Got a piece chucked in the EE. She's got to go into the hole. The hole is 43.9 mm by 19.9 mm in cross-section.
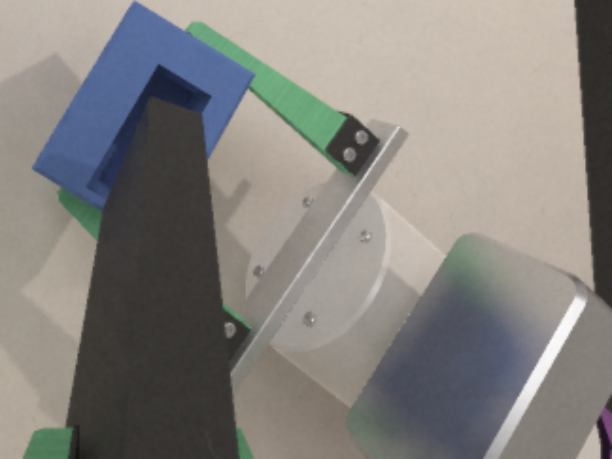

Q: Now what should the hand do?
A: Swing the piece's back end 8 deg to the right and 25 deg toward the top of the picture, pivoting on its tip. Turn it 12 deg clockwise, as seen from its back end. Move the piece 1.7 mm to the right and 3.8 mm toward the top of the picture. Then guide it straight in.
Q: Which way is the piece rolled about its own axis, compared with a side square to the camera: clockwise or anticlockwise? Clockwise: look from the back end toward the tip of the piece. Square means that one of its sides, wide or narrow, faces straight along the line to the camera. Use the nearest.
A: Clockwise
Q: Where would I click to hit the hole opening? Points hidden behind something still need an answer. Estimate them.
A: [149, 140]
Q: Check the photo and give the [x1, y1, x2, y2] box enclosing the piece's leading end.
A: [106, 97, 198, 220]
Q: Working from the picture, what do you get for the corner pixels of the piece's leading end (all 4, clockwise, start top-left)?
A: [151, 97], [198, 114], [150, 220], [106, 205]
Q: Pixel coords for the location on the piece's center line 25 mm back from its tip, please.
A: [147, 221]
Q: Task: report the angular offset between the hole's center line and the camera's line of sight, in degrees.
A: 9
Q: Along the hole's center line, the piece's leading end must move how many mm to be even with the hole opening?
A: Unclear when looking along the axis: about 14 to 33 mm. A side view would help.
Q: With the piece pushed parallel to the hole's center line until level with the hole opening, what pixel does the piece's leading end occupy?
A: [144, 153]
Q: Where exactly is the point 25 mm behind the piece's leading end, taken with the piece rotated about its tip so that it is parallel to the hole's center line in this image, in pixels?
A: [163, 177]
